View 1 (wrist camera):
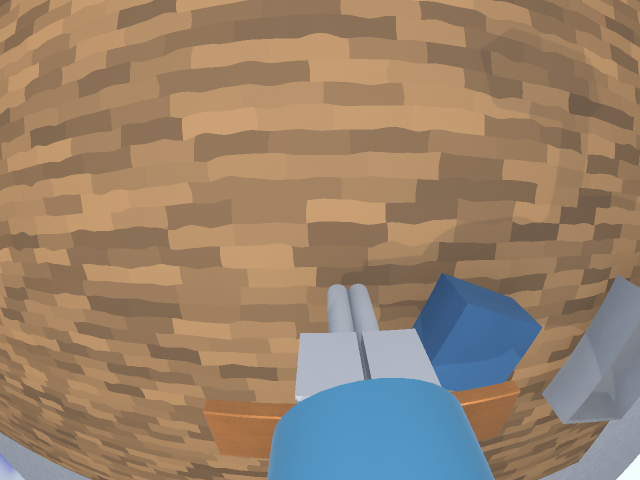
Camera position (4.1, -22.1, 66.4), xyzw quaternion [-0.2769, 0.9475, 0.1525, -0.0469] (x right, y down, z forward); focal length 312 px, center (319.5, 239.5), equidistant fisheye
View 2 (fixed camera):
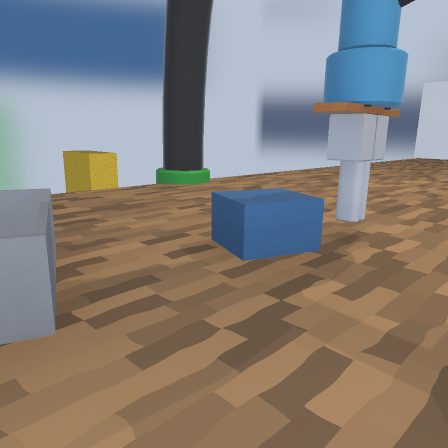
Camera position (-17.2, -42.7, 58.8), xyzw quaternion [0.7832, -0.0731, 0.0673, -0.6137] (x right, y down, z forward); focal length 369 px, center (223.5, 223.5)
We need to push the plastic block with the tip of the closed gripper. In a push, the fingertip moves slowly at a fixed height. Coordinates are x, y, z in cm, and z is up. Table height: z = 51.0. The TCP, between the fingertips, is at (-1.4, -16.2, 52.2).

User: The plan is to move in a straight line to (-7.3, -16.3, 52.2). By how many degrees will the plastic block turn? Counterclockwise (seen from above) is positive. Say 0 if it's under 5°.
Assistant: 19

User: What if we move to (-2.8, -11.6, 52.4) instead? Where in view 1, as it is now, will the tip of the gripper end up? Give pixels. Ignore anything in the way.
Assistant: (321, 368)

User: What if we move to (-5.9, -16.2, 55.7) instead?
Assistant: (428, 373)
